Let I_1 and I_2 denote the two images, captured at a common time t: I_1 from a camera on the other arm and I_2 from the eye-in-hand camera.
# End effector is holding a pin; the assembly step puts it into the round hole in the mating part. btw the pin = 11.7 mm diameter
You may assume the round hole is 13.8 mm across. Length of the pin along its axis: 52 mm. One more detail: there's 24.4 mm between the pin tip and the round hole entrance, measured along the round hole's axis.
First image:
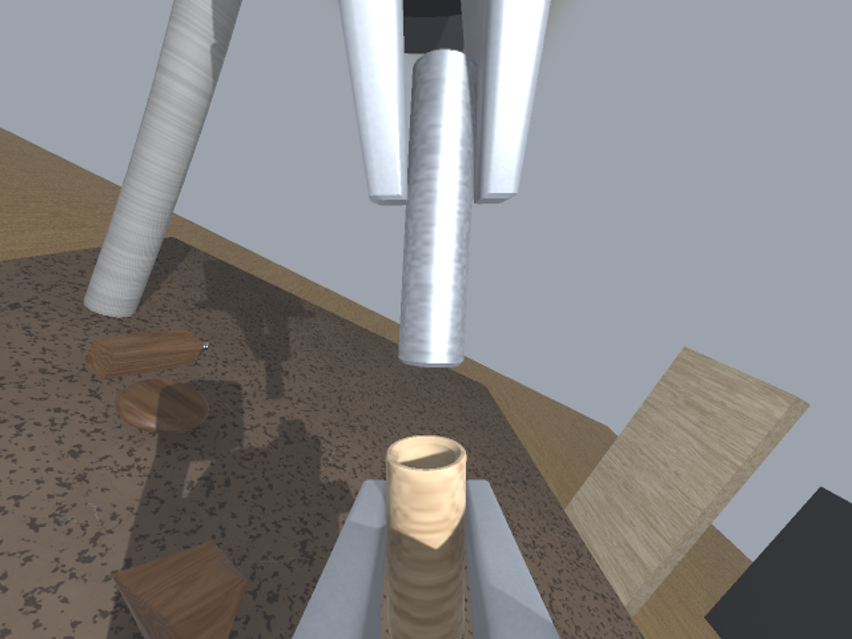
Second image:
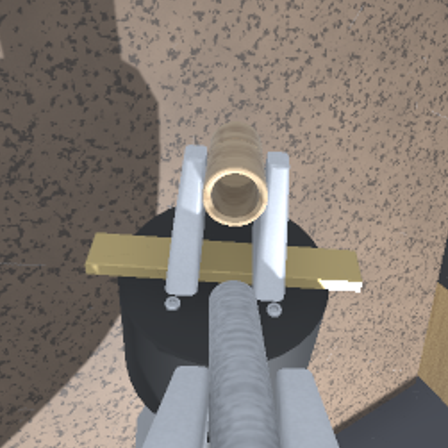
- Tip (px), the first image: (430, 363)
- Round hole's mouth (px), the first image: (425, 451)
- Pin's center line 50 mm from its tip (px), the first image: (445, 80)
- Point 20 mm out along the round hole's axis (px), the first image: (425, 365)
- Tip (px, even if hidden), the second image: (232, 299)
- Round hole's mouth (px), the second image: (235, 197)
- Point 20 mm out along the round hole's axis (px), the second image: (234, 233)
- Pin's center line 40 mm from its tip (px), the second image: (243, 430)
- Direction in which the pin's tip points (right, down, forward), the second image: [-0.09, -0.28, 0.96]
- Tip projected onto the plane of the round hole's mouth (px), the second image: (233, 247)
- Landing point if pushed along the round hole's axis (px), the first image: (430, 491)

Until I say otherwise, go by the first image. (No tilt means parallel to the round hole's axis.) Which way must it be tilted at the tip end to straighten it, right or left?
right

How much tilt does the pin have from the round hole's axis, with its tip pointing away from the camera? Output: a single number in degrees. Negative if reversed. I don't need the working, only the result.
-5

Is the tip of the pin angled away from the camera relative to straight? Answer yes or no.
no

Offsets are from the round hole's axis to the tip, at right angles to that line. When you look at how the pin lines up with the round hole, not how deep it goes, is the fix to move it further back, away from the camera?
Yes
